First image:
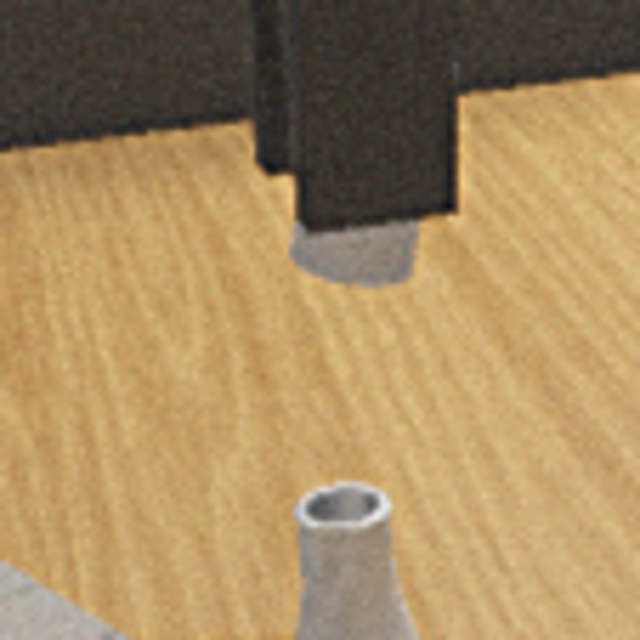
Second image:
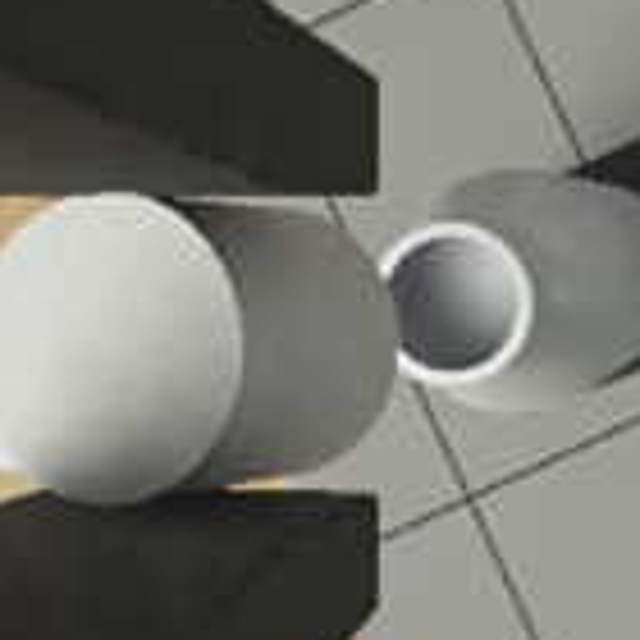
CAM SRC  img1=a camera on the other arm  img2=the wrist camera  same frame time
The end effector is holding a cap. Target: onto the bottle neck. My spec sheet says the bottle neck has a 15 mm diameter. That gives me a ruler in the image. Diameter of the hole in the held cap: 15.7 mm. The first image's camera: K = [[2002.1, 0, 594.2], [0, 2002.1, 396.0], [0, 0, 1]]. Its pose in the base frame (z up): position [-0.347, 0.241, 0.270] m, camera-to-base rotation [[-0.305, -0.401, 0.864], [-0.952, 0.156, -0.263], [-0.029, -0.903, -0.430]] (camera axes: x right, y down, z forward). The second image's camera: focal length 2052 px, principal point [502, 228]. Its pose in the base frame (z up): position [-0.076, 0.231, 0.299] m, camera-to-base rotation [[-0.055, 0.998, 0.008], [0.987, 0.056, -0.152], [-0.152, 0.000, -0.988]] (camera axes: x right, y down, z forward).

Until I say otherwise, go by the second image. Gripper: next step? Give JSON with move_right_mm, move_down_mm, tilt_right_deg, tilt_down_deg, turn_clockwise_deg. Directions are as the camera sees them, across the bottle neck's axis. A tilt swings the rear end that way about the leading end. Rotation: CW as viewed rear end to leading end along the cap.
{"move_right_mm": 5.1, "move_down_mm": -1.2, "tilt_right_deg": 13, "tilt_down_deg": 2, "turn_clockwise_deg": 0}
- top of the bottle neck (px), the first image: [342, 505]
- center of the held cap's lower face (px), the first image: [351, 264]
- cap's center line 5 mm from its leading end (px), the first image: [355, 233]
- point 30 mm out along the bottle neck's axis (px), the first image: [326, 332]
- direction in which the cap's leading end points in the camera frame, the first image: [-0.19, 0.91, 0.38]
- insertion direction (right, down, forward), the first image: [0.03, 0.90, 0.43]
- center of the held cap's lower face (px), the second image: [279, 341]
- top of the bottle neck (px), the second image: [450, 304]
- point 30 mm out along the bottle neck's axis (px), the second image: [378, 318]
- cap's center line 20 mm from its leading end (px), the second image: [127, 346]
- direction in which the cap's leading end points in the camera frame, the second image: [0.36, 0.04, 0.93]
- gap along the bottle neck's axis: 40 mm
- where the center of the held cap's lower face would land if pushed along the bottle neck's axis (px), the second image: [394, 317]
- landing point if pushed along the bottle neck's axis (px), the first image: [371, 496]
